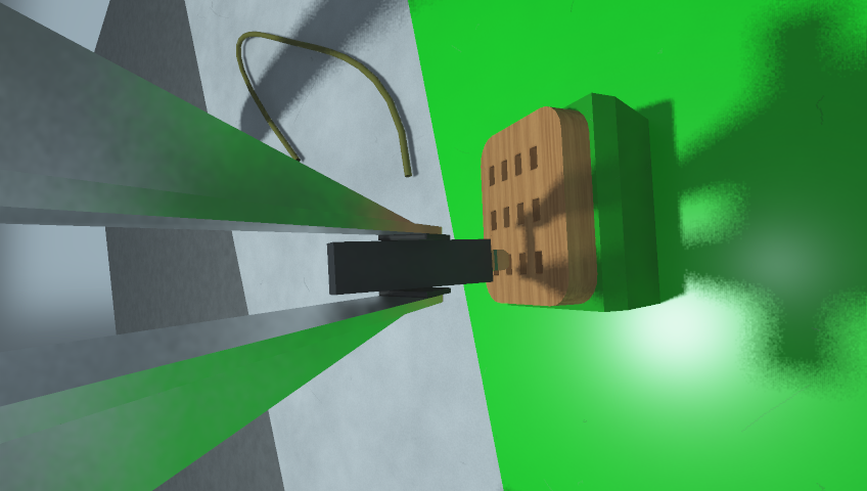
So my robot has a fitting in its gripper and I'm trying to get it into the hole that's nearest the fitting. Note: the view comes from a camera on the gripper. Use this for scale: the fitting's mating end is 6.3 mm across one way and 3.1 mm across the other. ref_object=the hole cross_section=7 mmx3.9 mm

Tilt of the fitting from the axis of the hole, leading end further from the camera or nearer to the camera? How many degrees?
9° further
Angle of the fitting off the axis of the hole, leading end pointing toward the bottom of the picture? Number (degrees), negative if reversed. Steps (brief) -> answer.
Leading end at [506, 259]
50 mm back along its center line: [355, 267]
If it were straight, that would be at [346, 262]
The difference has a component of 4.8 px toward the bottom of the picture
At about 3.87 px/mm, that's 4.8 / 3.87 = 1.2 mm
Its back end leans asin(1.2 / 50) = 1° that way, so its leading end points toward the top of the picture
Final answer: -1
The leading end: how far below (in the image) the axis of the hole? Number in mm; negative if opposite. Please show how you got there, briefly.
Leading end at [506, 259], hole at [538, 262]
Gap along the axis ≈ 10.4 mm
Pushed straight in, it lands at [534, 259]
Its miss has a component of 3.2 px toward the top of the picture
Scale that way ≈ 3.17 px/mm
Offset = 3.2 / 3.17 = 1.0 mm
Final answer: -1.0
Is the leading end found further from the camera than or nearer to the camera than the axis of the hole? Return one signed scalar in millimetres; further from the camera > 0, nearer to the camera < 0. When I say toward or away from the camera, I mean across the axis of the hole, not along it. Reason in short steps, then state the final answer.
Leading end at [506, 259], hole at [538, 262]
Gap along the axis ≈ 10.4 mm
Pushed straight in, it lands at [534, 259]
Its miss has a component of 3.2 px further from the camera
Scale that way ≈ 1.92 px/mm
Offset = 3.2 / 1.92 = 1.7 mm
Final answer: 1.7
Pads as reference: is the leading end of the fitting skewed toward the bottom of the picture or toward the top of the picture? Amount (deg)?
1° up
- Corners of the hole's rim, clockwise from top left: [533, 251], [541, 250], [542, 273], [534, 273]
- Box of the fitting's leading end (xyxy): [504, 253, 509, 266]
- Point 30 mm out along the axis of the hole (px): [452, 264]
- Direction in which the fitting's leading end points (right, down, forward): [0.85, -0.03, 0.53]
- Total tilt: 9°
